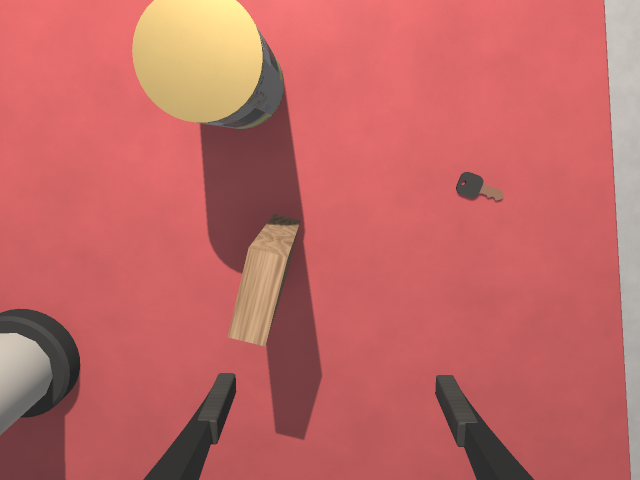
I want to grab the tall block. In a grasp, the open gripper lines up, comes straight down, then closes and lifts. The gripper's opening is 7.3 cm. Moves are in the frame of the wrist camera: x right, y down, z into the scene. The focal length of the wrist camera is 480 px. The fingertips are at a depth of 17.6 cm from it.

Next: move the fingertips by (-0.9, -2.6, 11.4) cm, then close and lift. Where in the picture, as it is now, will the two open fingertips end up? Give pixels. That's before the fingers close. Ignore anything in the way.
(253, 284) and (374, 284)

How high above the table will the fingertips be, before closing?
9.9 cm

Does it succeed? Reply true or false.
false

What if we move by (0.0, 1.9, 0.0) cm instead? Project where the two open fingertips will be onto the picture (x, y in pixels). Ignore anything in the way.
(236, 434) and (435, 436)

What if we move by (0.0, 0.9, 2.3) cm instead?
(245, 387) and (422, 389)

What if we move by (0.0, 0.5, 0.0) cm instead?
(236, 395) and (435, 397)
